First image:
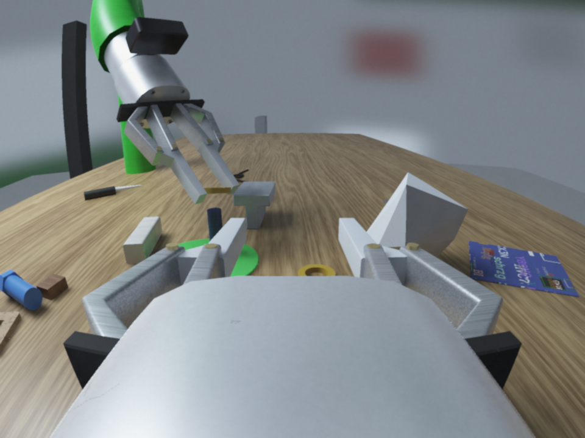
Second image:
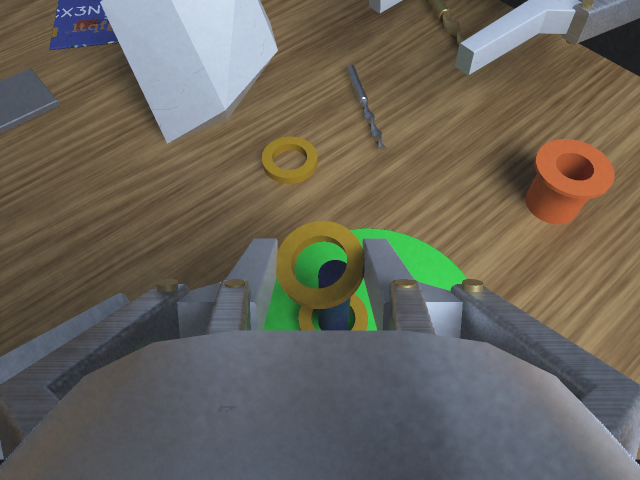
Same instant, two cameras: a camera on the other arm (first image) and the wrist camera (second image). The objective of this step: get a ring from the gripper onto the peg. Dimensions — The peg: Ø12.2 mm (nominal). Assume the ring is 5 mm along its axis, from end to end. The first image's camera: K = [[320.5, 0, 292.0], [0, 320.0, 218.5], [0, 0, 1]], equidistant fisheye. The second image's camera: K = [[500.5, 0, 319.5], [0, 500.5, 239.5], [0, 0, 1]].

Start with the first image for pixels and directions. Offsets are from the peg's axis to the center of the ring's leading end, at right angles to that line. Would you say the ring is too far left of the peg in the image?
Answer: No

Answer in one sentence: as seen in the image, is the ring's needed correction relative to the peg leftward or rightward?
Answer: Its needed correction is leftward.

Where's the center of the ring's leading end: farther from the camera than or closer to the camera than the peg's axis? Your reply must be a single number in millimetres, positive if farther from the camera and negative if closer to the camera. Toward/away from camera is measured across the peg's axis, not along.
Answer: +6.3

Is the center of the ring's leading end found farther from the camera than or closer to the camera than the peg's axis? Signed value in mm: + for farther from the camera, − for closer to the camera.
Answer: +6.3

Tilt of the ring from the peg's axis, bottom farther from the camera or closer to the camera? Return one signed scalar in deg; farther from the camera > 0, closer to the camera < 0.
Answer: -13.2

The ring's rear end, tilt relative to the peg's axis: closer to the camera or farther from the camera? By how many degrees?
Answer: Farther, 13.2 degrees
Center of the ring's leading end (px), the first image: (214, 193)
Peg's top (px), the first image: (214, 209)
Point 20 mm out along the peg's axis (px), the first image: (212, 186)
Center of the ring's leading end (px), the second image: (321, 266)
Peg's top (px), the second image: (335, 274)
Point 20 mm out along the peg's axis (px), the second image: (337, 243)
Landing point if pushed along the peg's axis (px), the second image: (321, 285)
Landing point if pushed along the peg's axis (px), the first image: (215, 207)
